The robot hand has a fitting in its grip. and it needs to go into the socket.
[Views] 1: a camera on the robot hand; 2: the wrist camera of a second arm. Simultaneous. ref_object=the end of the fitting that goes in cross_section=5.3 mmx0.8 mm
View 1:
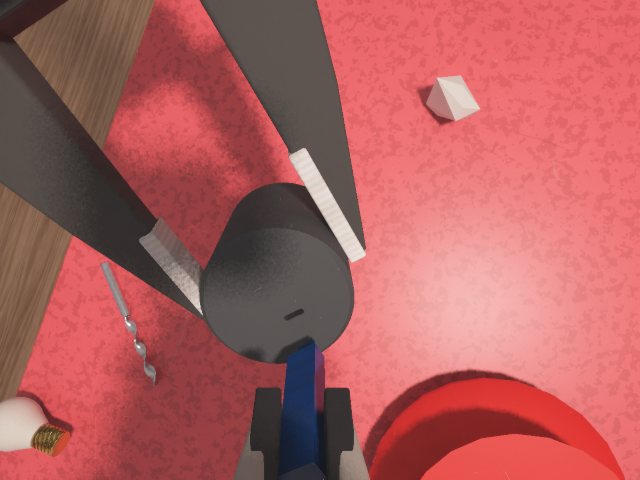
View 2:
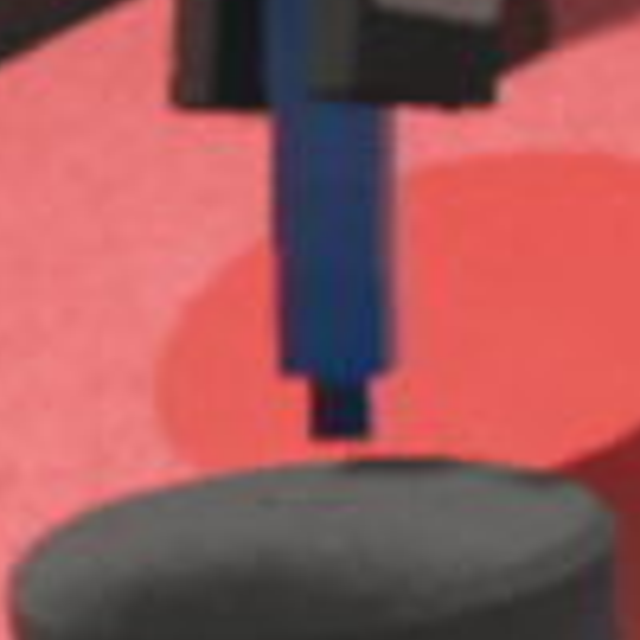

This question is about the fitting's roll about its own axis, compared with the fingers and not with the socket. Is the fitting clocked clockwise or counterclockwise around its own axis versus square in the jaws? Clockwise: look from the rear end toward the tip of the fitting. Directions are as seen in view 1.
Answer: Counterclockwise

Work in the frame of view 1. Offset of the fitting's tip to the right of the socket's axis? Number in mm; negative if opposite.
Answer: 3.8

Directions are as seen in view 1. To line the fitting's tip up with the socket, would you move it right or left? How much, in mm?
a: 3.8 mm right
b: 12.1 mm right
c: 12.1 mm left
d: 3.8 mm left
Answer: d

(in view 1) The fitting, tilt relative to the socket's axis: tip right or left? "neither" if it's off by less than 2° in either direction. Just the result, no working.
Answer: neither

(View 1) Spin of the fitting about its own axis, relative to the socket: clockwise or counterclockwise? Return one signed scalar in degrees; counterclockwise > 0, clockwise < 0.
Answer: 1

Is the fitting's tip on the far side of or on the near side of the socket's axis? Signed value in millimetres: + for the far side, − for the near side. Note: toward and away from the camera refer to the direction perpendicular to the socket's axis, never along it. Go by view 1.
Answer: 7.9

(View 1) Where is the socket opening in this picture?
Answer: (293,315)

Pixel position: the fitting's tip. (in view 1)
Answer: (306,343)

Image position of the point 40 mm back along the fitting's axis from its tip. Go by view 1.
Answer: (301,464)

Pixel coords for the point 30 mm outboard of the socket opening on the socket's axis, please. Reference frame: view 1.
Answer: (289,388)

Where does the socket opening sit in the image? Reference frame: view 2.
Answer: (301,499)

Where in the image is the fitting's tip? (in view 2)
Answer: (341,442)

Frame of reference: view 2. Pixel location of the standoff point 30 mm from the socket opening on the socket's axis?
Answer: (276,88)

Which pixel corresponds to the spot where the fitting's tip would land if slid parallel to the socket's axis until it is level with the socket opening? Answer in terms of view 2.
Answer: (343,471)

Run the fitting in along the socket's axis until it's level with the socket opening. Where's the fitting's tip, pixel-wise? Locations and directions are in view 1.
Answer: (306,339)

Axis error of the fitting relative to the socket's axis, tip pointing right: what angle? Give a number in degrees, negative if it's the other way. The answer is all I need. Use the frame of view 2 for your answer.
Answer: -1
